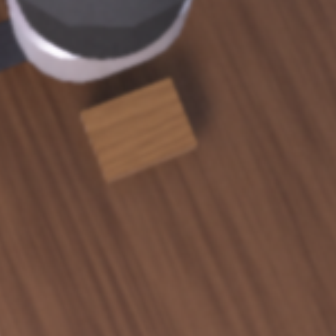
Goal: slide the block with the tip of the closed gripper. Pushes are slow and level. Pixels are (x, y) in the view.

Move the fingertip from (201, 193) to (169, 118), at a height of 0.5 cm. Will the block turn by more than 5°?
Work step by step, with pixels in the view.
In the view, it goes mostly up.
The center of mass is at (138, 131).
The push's line passes right of the center of mass.
Pushing up, right of the center of mass, turns it counterclockwise.
Answer: Yes.
